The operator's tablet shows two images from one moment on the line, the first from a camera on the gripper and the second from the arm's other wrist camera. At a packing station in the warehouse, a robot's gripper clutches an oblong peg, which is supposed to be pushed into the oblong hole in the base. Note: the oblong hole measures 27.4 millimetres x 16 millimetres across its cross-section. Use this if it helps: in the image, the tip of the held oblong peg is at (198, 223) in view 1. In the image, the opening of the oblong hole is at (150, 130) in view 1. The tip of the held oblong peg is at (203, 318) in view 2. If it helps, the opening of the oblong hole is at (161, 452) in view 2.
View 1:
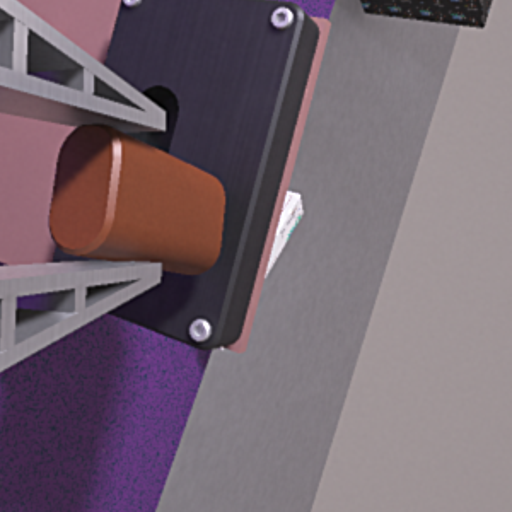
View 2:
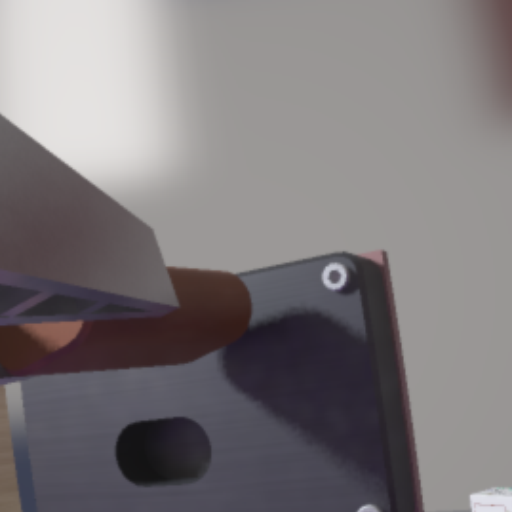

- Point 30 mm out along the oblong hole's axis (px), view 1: (84, 108)
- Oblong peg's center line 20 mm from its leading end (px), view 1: (158, 210)
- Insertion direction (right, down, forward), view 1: [0.40, 0.11, 0.91]
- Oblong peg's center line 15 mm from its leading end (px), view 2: (159, 318)
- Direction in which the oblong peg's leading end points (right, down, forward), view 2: [0.54, 0.02, 0.84]
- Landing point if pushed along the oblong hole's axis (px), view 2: (223, 319)
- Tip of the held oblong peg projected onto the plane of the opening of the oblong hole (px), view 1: (214, 225)

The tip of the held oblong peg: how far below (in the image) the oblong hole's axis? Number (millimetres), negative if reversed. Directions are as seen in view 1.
22.0

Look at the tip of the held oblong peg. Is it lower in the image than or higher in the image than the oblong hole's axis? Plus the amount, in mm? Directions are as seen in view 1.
22.0 mm lower

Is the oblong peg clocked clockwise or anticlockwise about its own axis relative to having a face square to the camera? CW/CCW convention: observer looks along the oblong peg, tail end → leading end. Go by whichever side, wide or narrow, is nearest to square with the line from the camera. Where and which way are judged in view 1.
Anticlockwise

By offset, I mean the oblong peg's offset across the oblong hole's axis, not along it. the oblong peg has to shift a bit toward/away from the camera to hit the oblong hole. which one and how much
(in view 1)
away, 28.0 mm

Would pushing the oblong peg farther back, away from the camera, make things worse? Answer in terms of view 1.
No

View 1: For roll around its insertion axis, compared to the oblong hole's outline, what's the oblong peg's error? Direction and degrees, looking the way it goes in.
Counterclockwise 13°

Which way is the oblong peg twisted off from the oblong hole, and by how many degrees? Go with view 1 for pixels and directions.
Counterclockwise, 13°

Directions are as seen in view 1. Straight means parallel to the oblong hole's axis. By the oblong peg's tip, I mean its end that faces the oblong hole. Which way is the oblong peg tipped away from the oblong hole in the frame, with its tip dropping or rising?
dropping

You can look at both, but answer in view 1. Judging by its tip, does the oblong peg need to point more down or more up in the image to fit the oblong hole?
up

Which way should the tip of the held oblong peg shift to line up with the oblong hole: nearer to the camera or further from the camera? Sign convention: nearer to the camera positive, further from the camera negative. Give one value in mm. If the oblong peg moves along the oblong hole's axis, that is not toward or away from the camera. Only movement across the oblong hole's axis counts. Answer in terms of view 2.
-20.6

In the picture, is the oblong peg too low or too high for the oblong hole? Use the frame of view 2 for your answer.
It's too high in the picture.
